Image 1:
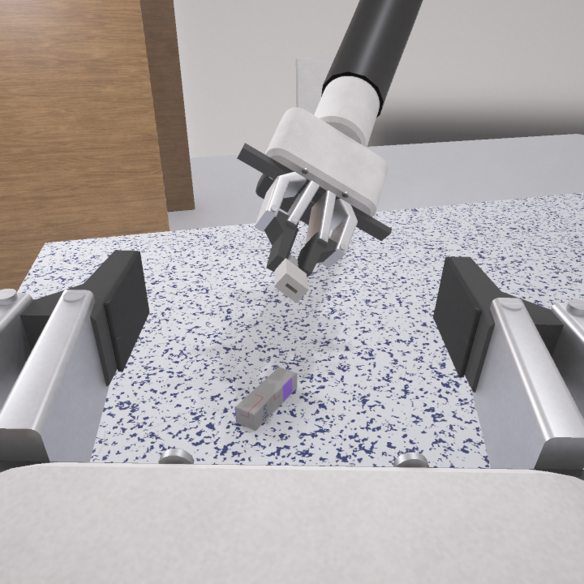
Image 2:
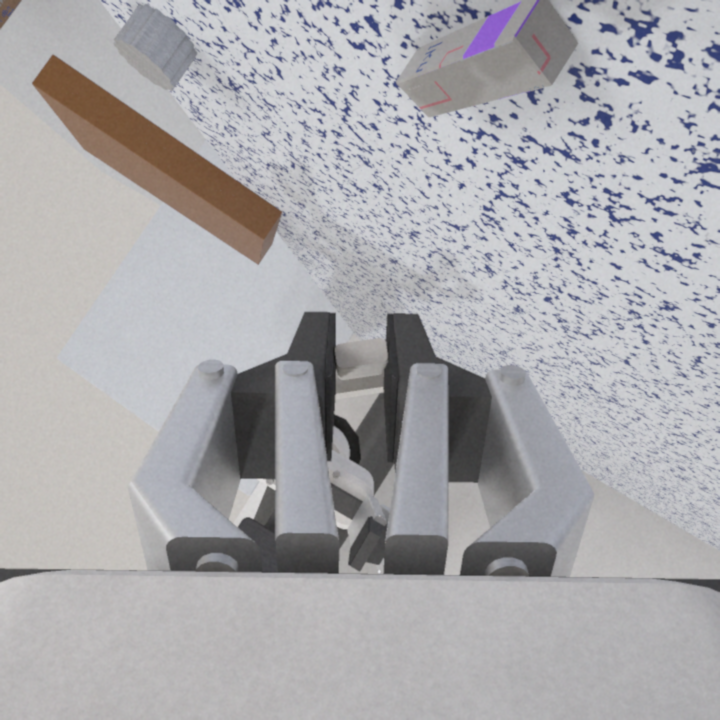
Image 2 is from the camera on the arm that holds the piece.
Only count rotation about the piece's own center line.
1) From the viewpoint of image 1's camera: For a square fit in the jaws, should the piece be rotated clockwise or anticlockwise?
Anticlockwise
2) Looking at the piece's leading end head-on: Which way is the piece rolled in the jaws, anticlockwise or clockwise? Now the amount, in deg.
10 degrees clockwise
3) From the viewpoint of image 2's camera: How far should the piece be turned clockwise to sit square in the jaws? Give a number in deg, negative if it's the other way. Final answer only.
+10
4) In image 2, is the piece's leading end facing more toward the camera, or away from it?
Away
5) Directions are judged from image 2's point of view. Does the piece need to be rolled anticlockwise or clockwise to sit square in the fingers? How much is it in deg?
10 degrees clockwise
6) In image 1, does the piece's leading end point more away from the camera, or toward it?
Toward
